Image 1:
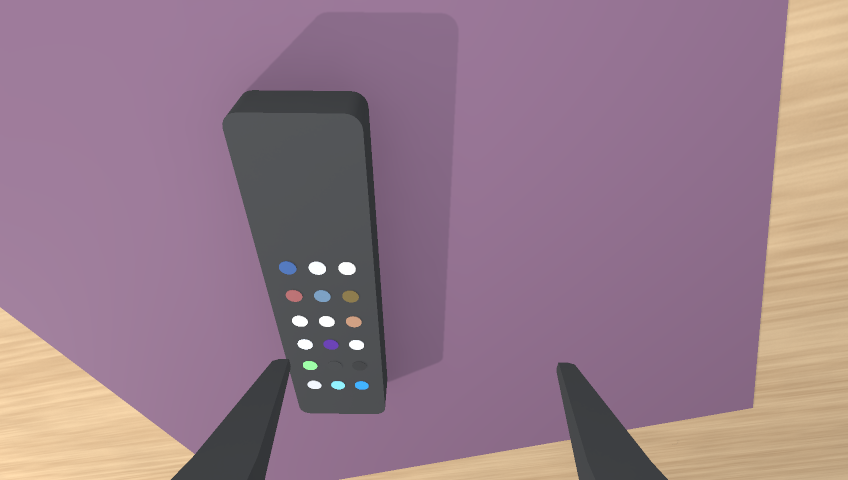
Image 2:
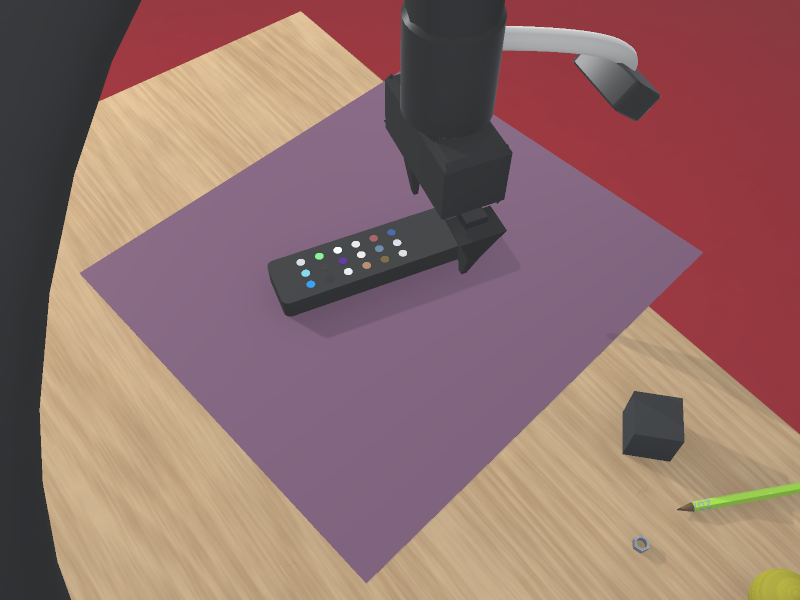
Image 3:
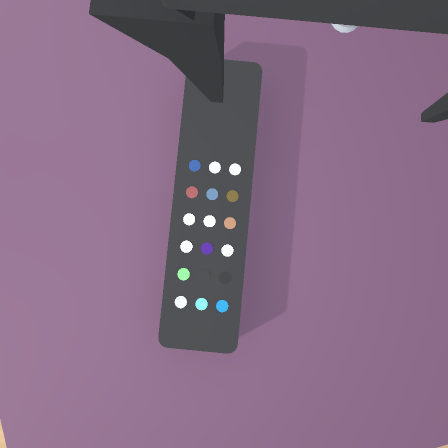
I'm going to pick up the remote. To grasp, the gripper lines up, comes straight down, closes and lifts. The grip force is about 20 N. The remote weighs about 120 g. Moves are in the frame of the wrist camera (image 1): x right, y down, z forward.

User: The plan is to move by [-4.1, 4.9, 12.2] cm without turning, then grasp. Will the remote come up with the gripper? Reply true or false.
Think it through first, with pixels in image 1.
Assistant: Open fingertips: [276, 395] and [420, 397]
Their height above the table: 1.1 cm
Way in: clear.
The fingers overlap it by 0.7 cm from their tips.
Width at the pads: 4.5 cm
Once gripped, the pads press on it head-on.
Weight: about 120 g
Center of mass: [327, 287], 8.1 cm horizontally from the middle of where it's gripped
The pads can hold that.
Answer: true
